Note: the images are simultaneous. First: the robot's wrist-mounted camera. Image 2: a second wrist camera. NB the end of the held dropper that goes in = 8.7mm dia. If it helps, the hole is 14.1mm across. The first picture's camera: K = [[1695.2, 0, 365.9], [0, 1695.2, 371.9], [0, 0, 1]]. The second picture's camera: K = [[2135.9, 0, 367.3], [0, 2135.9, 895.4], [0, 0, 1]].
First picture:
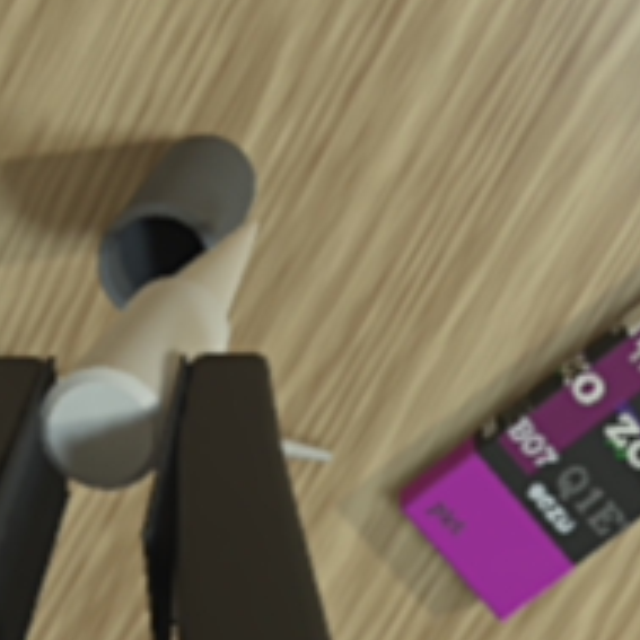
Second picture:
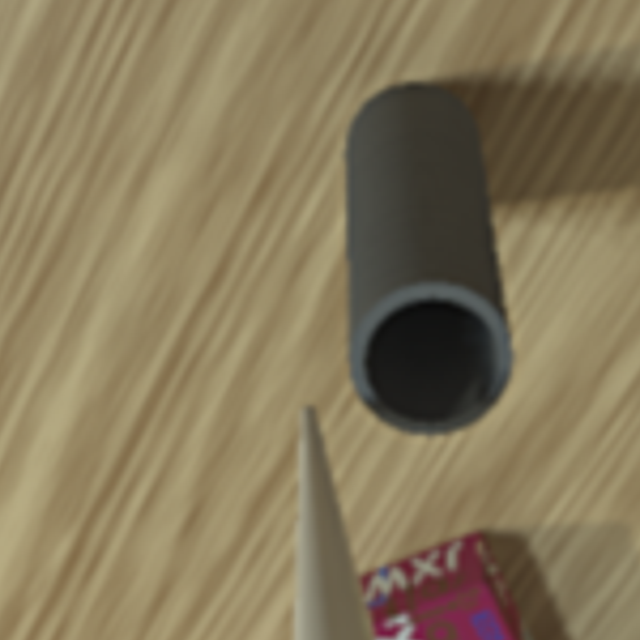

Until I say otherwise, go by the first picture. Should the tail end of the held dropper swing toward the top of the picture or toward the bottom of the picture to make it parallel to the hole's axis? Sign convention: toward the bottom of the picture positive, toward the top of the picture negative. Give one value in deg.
1

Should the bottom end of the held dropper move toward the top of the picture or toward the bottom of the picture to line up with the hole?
down

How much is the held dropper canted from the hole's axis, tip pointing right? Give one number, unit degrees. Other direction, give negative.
3

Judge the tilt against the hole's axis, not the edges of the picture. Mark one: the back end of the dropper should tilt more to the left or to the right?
right
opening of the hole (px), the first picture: (158, 265)
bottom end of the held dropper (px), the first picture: (251, 225)
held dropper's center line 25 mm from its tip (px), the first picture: (222, 265)
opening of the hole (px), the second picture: (431, 361)
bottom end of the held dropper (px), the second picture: (308, 412)
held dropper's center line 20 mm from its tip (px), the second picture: (319, 510)
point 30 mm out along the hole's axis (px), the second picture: (443, 506)
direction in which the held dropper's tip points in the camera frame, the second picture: [-0.07, -0.65, 0.76]
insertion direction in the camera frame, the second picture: [-0.02, -0.64, 0.77]
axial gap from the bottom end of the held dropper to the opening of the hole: 0 mm
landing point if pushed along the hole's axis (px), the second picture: (308, 411)
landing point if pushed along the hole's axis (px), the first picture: (251, 225)
